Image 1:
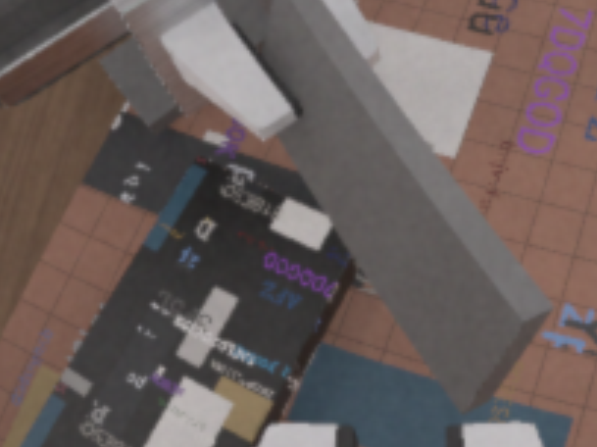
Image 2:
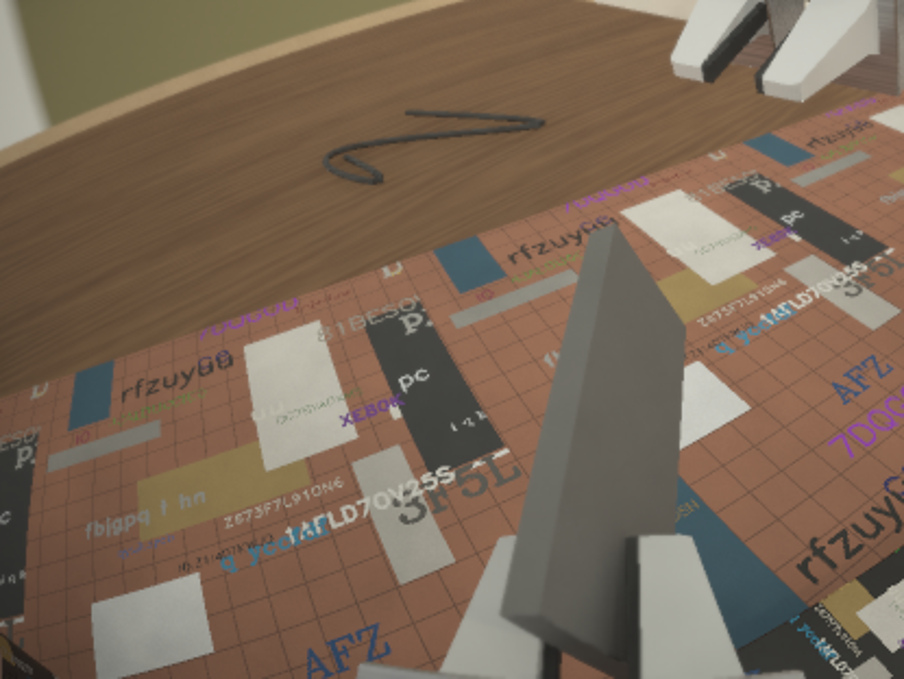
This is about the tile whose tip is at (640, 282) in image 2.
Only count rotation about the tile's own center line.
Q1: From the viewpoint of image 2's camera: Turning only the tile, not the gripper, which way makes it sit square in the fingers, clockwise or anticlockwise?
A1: Clockwise
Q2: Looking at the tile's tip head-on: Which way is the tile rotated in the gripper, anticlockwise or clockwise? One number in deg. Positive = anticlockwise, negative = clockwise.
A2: -26.3
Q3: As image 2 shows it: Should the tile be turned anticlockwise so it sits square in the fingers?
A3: No
